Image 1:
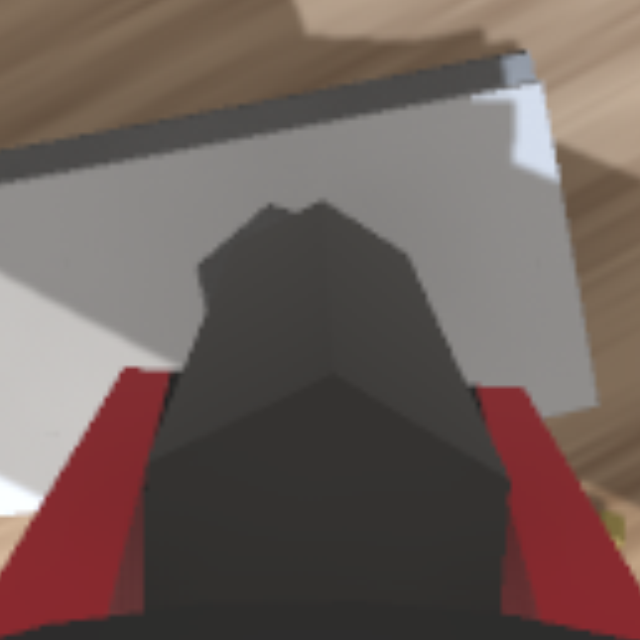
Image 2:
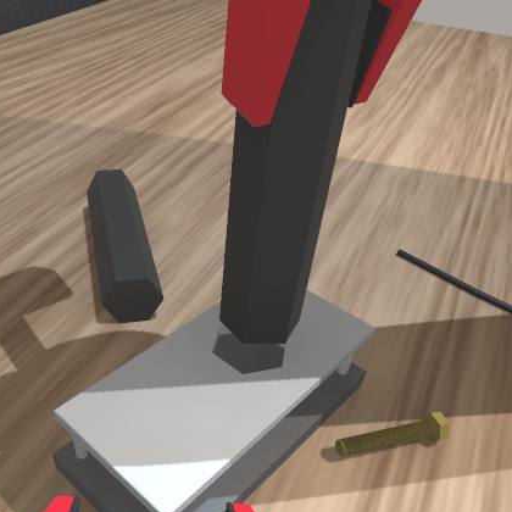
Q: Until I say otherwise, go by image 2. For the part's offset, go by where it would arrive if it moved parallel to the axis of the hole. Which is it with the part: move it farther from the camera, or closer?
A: Move it closer to the camera, 5.2 mm.
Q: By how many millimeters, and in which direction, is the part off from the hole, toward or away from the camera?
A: 5.2 mm away from the camera
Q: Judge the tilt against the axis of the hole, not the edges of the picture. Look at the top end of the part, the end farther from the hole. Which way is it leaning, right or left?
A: Left
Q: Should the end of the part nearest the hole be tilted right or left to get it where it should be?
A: left
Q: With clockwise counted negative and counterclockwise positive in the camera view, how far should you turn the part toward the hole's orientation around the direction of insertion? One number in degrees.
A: +14°
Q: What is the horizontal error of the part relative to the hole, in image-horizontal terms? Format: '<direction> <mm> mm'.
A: right 1.9 mm
